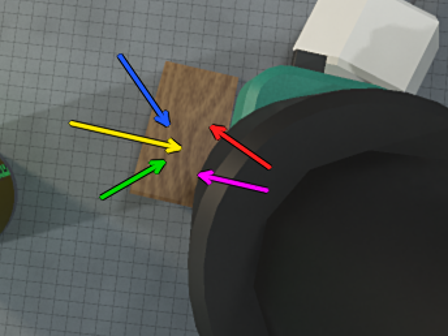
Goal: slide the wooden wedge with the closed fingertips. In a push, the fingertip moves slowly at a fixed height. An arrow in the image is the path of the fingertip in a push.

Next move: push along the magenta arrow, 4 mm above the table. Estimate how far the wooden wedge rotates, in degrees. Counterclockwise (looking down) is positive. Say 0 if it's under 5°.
-11
